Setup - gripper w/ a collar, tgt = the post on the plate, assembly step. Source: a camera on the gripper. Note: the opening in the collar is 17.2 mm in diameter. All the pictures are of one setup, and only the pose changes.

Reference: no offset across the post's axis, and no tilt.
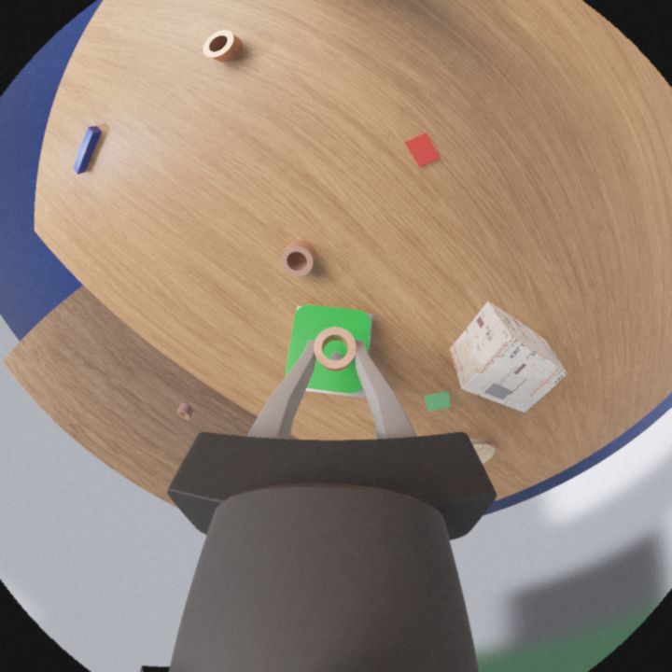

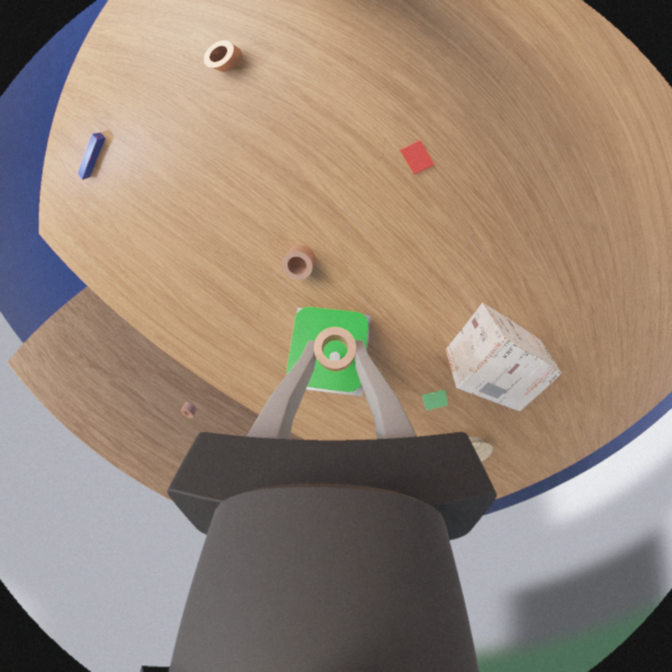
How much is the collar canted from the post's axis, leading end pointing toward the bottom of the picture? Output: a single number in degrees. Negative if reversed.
0
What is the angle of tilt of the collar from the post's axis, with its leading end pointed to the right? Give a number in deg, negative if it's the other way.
0

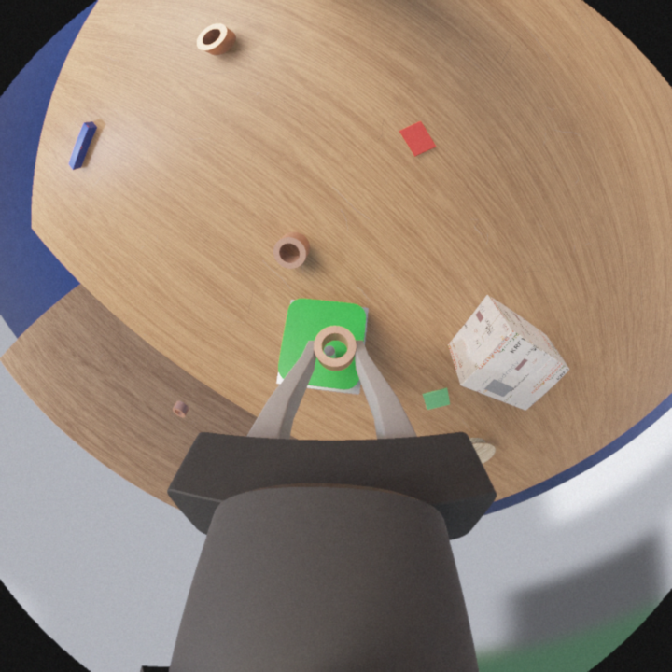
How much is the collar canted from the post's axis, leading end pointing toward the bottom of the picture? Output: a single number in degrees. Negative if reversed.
4
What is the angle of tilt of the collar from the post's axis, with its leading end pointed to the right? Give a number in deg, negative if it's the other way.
0

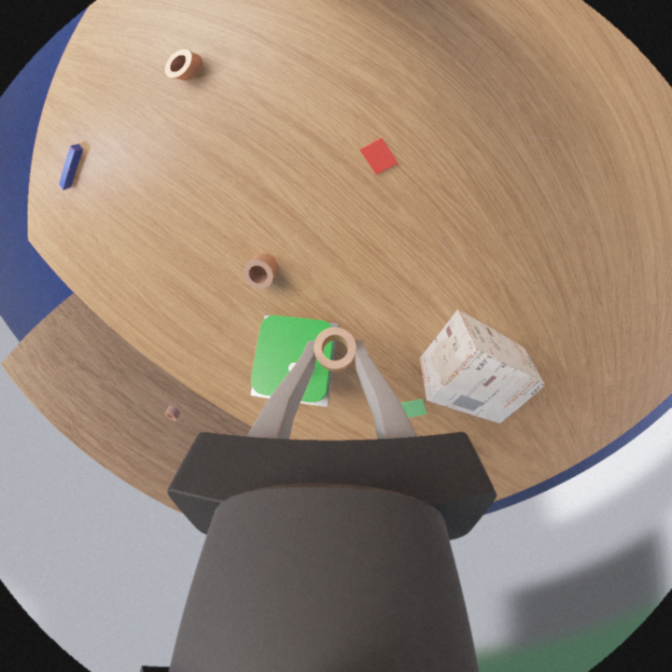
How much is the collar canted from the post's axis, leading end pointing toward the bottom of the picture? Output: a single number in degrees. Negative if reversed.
0
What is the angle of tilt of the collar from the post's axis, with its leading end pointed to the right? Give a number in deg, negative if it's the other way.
0

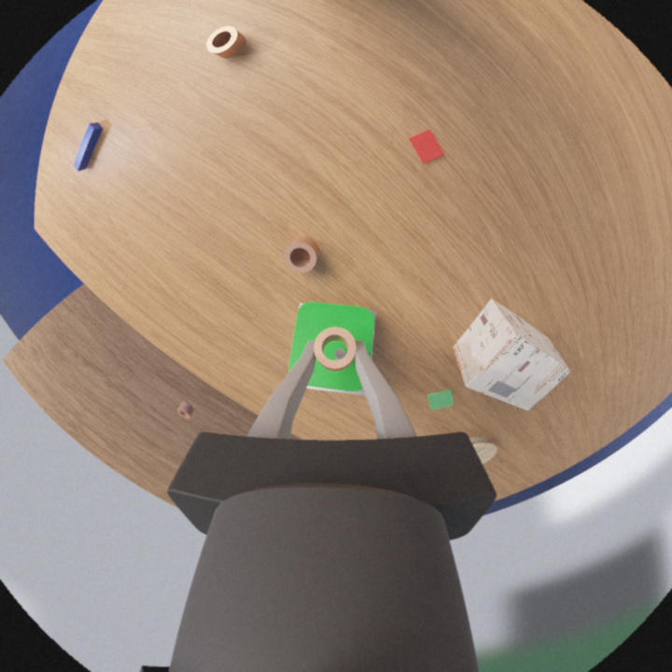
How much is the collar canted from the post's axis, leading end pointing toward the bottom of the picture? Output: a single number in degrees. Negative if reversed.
0
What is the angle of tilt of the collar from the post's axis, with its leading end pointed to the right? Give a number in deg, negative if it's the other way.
0

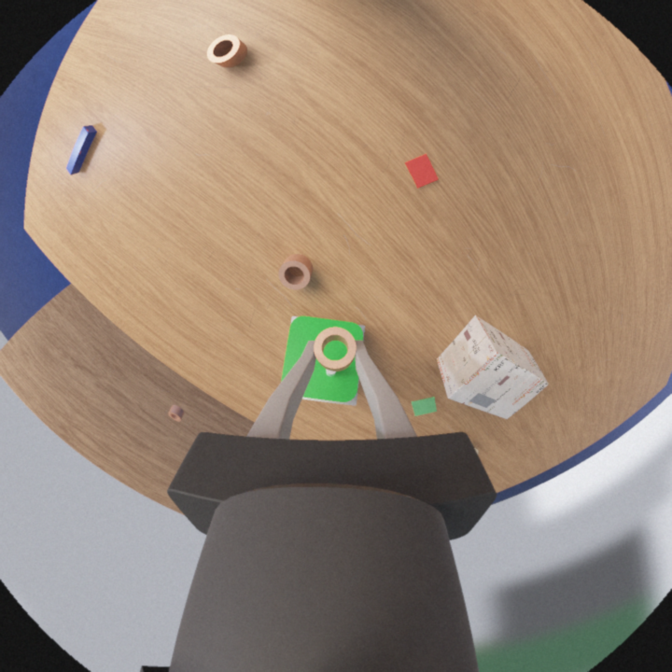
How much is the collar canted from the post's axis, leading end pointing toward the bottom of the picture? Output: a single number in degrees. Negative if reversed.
1
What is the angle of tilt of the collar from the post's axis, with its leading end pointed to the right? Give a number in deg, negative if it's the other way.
4

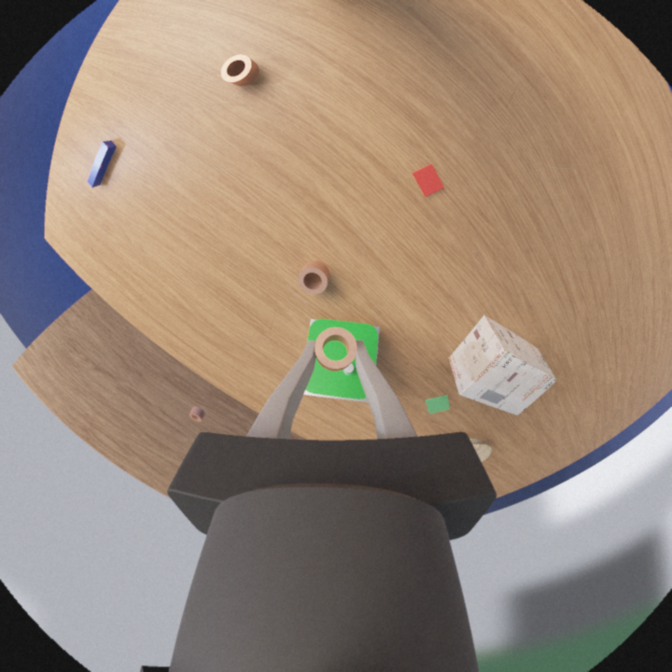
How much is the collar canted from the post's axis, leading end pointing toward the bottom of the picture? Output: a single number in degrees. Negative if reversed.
0
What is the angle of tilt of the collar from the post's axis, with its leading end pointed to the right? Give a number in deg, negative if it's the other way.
-4

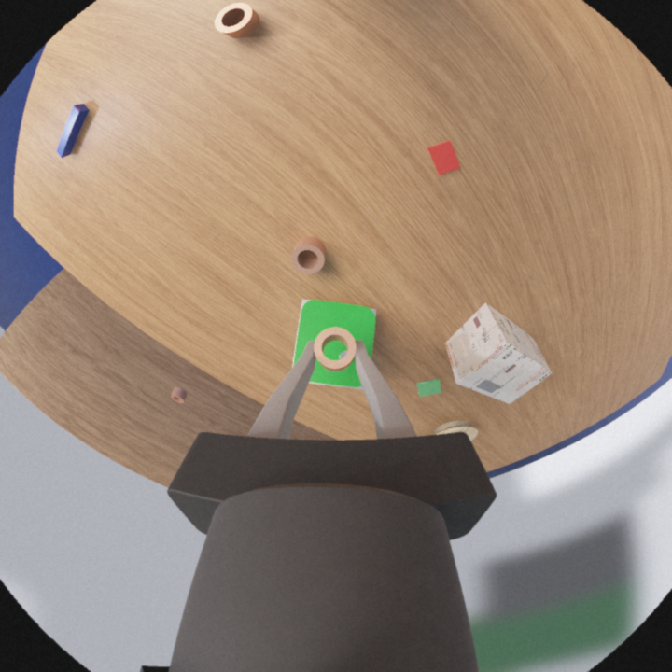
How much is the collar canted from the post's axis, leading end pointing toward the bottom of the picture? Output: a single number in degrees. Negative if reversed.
7
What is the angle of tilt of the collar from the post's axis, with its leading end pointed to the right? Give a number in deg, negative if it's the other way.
5
